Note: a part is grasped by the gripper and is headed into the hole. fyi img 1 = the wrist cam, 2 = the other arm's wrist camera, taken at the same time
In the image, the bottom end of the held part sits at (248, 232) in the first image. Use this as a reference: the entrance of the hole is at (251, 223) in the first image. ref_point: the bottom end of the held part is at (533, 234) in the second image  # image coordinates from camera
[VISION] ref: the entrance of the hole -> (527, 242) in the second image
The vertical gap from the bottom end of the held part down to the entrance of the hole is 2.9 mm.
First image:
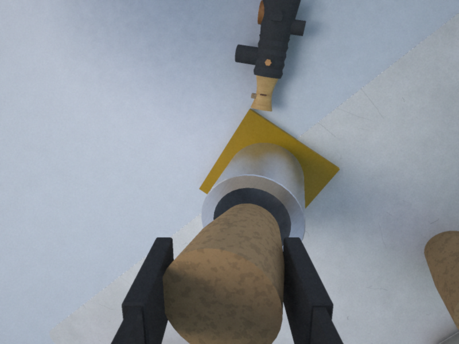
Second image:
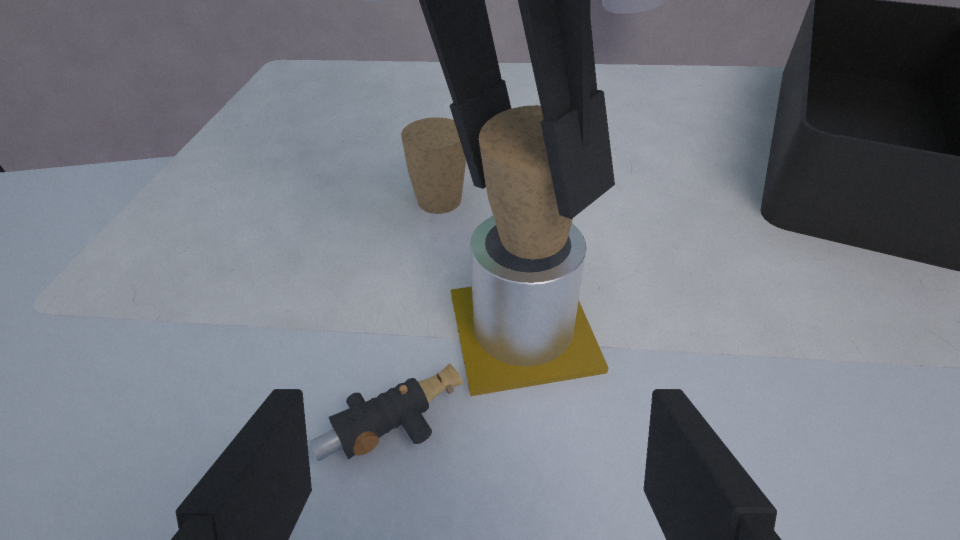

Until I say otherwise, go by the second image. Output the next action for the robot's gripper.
Swing the part's tail end 3 deg to the right and 6 deg further from the camera, pivoting on its leading end. Shift the part 2 mm to the left and 2 mm nearer to the camera. Then push it straight in.
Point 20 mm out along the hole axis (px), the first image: (242, 251)
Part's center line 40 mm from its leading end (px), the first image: (223, 293)
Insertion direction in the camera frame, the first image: [0.22, -0.35, 0.91]
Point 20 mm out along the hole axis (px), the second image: (530, 200)
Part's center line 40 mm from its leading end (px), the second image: (532, 148)
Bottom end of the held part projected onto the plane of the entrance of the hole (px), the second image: (533, 240)
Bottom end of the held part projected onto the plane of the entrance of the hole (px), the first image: (250, 228)

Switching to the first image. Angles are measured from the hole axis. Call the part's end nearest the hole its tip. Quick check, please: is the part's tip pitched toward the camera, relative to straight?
No

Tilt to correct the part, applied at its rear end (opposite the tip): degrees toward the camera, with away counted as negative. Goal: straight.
-6°
